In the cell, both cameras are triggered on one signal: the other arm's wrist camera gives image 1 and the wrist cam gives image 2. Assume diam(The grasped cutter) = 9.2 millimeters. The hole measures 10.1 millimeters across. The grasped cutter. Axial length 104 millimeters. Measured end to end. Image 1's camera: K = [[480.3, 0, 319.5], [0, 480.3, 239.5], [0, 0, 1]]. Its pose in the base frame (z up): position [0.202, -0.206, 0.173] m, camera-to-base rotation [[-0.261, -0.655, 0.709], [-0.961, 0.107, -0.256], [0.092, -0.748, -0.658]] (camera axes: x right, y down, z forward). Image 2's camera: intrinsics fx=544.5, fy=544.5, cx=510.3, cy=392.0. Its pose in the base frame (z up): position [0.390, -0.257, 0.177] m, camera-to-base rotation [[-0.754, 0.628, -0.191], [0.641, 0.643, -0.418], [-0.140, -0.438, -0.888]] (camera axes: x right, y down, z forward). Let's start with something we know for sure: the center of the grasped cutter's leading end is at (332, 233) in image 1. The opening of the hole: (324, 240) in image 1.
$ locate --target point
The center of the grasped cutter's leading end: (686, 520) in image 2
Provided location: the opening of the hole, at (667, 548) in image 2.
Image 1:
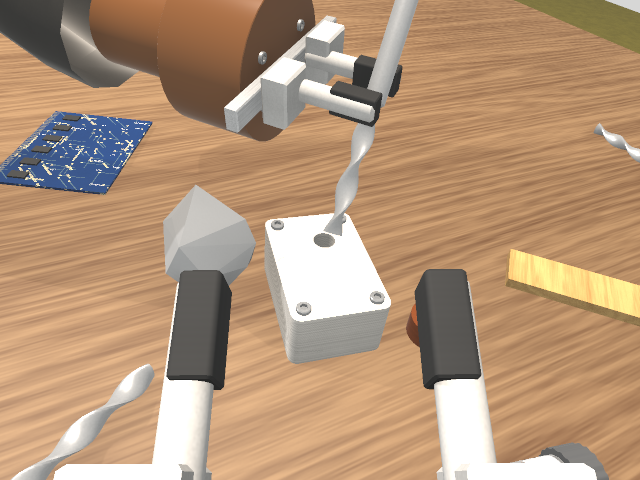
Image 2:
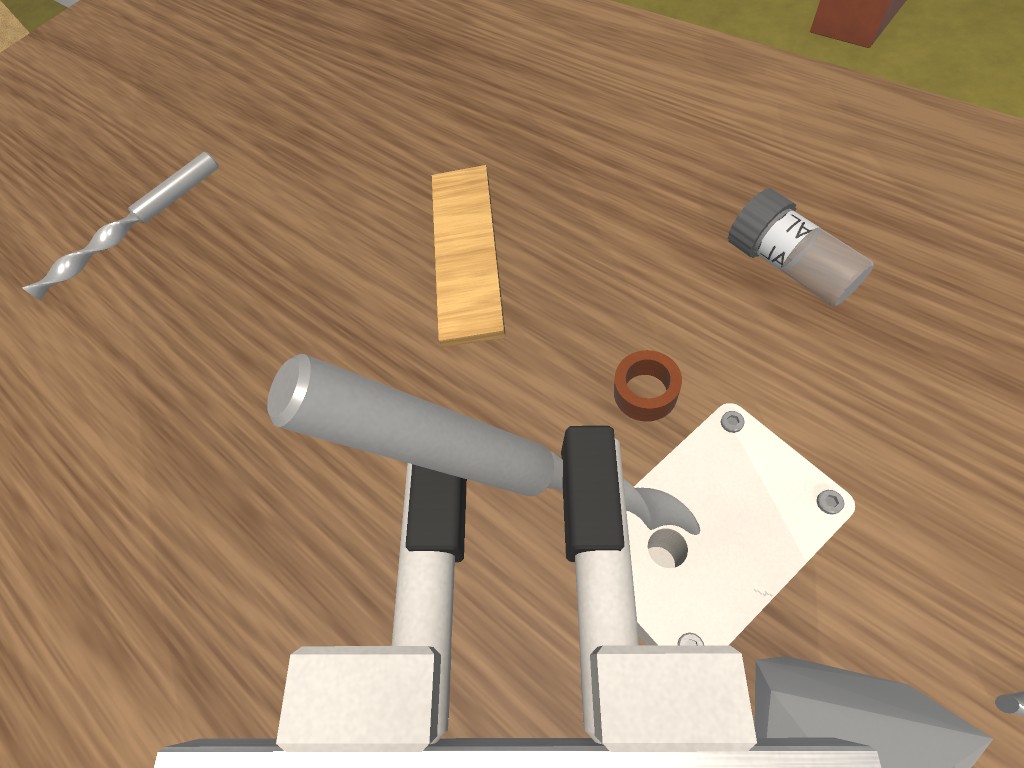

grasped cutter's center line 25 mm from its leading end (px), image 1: (350, 178)
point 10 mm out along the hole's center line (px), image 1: (326, 223)
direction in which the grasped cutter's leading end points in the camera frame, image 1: [-0.30, 0.94, 0.14]
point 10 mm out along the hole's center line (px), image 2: (672, 540)
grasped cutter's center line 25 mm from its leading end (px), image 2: (633, 502)
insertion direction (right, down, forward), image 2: [0.14, 0.44, 0.89]
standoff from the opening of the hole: 9.4 mm
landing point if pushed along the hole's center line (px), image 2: (681, 528)
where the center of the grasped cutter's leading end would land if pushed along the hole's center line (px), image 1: (330, 249)
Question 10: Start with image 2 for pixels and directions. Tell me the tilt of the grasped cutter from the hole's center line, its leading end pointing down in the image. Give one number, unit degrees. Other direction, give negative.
-1
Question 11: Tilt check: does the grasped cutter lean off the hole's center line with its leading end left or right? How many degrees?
34° right
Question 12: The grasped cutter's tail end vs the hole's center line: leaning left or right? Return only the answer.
left
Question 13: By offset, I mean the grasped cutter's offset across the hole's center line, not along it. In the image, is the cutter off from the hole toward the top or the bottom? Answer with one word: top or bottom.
top
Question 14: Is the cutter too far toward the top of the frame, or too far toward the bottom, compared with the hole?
Too far toward the top
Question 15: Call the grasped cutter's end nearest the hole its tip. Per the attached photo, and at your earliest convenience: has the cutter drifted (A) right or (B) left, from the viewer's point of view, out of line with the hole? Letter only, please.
A
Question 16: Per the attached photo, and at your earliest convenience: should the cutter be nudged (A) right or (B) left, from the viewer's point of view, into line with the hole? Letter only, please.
B
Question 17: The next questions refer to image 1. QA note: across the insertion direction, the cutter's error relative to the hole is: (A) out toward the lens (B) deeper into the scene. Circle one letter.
A
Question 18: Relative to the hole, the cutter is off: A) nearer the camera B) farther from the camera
A
